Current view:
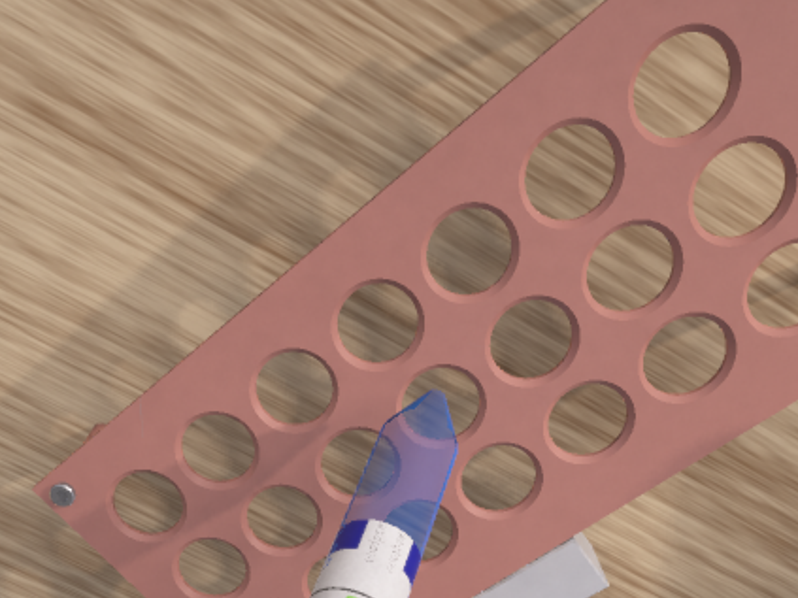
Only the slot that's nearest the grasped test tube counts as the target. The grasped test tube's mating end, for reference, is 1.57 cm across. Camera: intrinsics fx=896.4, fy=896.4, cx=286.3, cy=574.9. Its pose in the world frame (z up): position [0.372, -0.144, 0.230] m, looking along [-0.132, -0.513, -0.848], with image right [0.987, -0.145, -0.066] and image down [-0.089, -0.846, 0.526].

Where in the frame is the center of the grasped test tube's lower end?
(436, 396)
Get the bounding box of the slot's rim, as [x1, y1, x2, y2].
[402, 369, 480, 443]
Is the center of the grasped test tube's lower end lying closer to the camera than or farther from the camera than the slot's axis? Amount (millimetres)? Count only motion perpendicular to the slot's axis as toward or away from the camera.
closer, 8 mm
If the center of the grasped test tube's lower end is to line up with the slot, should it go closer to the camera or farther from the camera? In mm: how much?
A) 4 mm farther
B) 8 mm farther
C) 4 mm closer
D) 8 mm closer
B
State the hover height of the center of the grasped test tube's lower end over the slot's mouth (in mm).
14 mm
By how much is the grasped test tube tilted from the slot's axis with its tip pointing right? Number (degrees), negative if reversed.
21
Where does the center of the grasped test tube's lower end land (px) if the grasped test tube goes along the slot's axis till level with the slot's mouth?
(431, 374)
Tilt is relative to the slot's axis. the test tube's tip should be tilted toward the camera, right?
no
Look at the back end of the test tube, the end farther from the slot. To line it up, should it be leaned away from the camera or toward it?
Toward it
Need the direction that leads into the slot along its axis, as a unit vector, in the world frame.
[0.00, 0.00, -1.00]
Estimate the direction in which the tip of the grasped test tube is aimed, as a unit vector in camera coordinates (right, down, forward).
[0.34, -0.76, 0.56]
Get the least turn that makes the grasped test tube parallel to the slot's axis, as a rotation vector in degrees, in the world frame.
[-18, 19, 0]
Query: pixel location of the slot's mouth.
(441, 407)
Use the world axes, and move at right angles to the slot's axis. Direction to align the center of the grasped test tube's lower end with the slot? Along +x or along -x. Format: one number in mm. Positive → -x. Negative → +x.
-2
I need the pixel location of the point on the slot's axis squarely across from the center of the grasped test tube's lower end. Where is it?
(446, 431)
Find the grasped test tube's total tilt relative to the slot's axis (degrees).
26°
